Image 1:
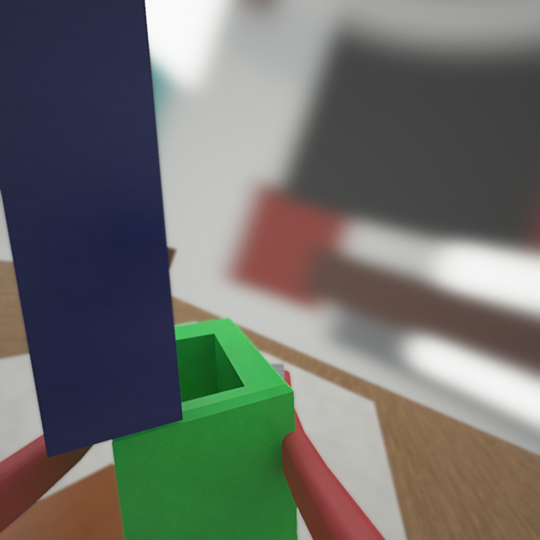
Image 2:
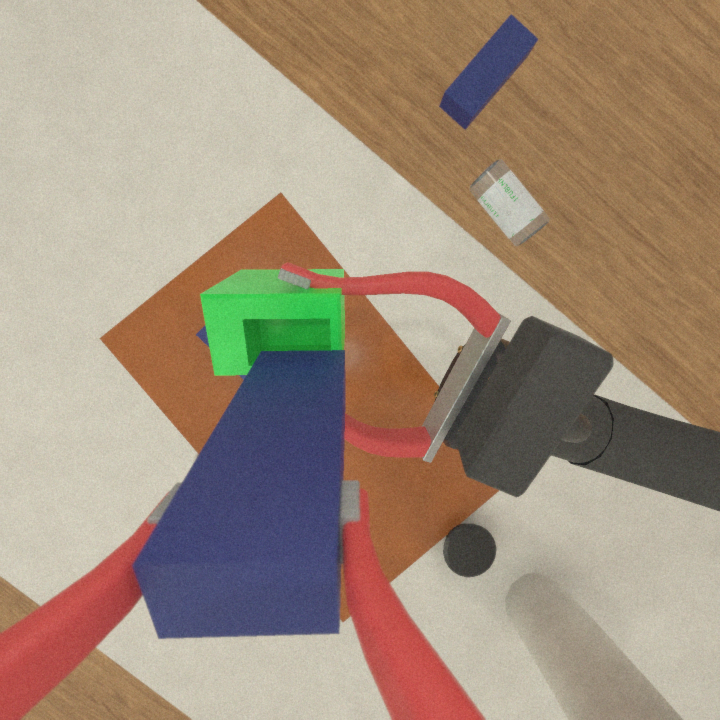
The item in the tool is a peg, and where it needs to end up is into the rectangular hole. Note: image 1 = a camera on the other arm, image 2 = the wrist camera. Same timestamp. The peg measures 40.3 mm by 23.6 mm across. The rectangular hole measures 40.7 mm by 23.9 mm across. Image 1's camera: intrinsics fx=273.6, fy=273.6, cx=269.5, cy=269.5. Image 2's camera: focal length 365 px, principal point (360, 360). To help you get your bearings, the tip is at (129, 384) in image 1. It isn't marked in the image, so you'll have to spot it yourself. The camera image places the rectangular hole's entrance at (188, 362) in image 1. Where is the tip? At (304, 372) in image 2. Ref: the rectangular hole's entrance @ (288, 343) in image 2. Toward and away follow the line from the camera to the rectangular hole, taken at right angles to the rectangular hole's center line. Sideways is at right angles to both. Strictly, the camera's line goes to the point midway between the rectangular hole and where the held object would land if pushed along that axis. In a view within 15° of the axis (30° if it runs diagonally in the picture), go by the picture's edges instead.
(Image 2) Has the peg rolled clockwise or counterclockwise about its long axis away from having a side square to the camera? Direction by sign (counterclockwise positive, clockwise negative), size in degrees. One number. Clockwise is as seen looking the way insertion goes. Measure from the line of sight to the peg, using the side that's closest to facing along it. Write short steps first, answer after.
Across its tip, its midline runs from (263, 373) to (345, 372)
Square to the camera, that would run from (264, 362) to (343, 382)
So it's rolled about 17° counterclockwise
Answer: 17

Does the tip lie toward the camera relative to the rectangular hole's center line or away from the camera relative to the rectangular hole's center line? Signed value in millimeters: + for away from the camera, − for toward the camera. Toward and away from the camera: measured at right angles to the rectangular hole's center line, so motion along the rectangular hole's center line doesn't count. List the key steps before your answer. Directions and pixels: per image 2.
Image 2: tip at (304, 372), rectangular hole at (288, 343)
Image 1: tip at (129, 384), rectangular hole at (188, 362)
Let g be the gap along the axis, d the offset away from image 2's camera, and s the offset to the right in image 2
s ≈ 12.2 mm
In image 2 it looks 10.0 mm out along the axis: 0.39 g + 0.92 d - 0.08 s = 10.0
In image 1 it looks -3.1 mm out along the axis: 0.9 g + 0.13 d - 0.41 s = -3.1
Solving: g = 0.4 mm, d = 11.8 mm
Answer: 11.8

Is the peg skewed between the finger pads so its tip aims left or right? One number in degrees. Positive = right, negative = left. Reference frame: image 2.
-1

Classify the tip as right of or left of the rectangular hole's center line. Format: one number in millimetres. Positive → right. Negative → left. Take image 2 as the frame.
12.2

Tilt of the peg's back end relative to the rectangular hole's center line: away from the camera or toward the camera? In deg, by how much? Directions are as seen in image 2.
0°

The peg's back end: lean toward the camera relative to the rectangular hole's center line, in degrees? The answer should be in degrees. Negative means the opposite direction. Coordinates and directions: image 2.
0

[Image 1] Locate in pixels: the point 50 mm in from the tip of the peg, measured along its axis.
(106, 189)

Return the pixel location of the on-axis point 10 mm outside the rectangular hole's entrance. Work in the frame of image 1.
(185, 331)

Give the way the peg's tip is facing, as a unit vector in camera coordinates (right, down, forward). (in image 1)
[0.03, 0.99, 0.15]

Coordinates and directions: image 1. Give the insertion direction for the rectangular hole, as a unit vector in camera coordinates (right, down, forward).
[0.04, 0.99, 0.15]

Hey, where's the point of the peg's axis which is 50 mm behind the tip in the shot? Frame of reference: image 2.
(288, 430)

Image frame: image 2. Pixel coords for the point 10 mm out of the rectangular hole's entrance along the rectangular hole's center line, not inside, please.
(284, 350)

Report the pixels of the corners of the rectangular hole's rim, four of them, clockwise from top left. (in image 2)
(242, 319), (329, 318), (331, 365), (248, 366)

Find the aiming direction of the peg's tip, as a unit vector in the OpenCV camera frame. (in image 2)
[-0.02, -0.40, 0.92]

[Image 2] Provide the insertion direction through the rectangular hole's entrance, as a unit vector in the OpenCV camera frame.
[-0.02, -0.40, 0.92]

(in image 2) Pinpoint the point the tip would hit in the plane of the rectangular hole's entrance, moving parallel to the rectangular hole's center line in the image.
(304, 372)

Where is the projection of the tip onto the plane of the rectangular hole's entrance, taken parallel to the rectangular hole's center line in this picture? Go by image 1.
(129, 385)
